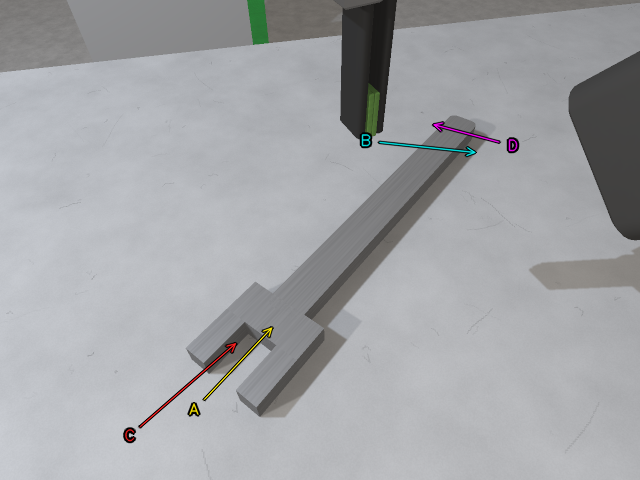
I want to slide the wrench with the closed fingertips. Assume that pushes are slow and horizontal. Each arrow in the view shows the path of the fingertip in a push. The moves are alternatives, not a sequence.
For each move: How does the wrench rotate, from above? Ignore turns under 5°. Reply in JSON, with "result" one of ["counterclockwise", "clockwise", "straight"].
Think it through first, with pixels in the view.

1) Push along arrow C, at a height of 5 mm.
Center of mass: (360, 234)
Path: (140, 426) to (235, 343)
Looking along the push, its line passes 1 mm left of the center of mass.
That leaves almost no lever to turn it.
Answer: {"result": "straight"}

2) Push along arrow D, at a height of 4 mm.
Center of mass: (360, 234)
Path: (499, 142) to (434, 124)
Looking along the push, its line passes 149 mm right of the center of mass.
Pushing on the right turns it counterclockwise.
Answer: {"result": "counterclockwise"}
